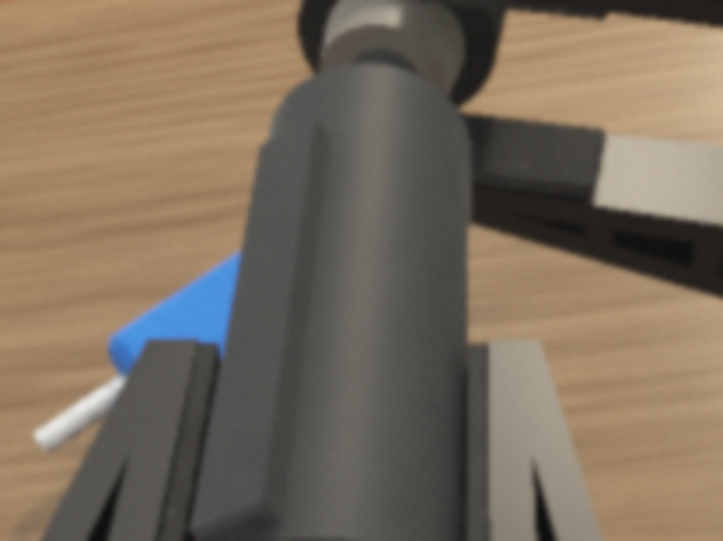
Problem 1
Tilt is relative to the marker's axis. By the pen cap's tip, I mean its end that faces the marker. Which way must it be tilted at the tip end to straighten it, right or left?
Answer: right
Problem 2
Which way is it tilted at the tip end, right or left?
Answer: left
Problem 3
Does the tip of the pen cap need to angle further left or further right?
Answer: Further right
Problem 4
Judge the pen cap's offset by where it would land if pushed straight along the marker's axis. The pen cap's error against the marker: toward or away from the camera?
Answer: Toward
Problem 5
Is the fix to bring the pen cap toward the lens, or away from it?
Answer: Away from the lens, 3 mm.
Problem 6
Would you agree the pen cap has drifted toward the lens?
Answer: Yes
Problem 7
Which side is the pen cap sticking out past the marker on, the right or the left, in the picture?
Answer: right
